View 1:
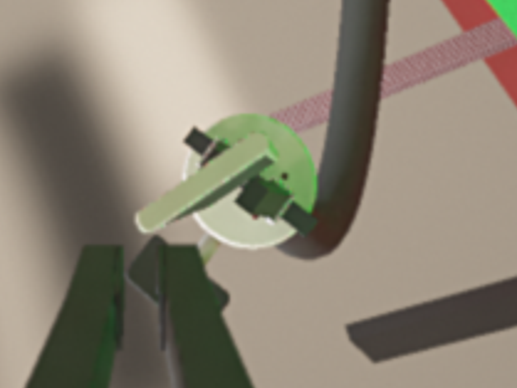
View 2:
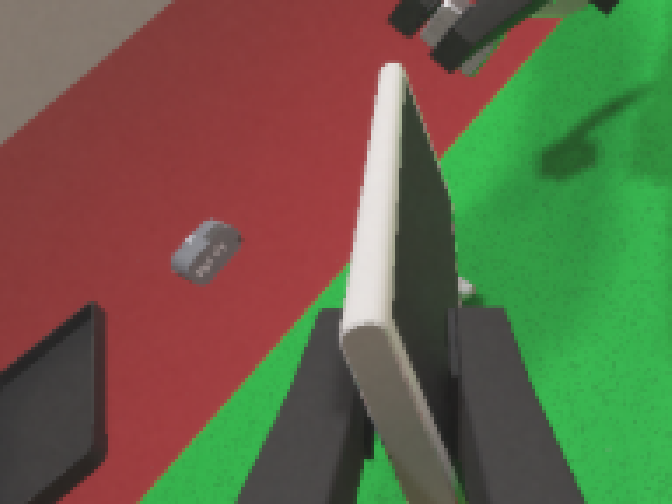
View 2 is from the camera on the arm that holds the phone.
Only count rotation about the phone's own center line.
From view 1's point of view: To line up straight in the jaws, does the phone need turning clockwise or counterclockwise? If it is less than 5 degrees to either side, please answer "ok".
Counterclockwise
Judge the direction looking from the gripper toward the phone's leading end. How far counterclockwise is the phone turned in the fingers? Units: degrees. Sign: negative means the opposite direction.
+18
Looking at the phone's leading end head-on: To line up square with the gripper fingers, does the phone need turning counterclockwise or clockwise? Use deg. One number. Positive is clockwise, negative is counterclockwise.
-18
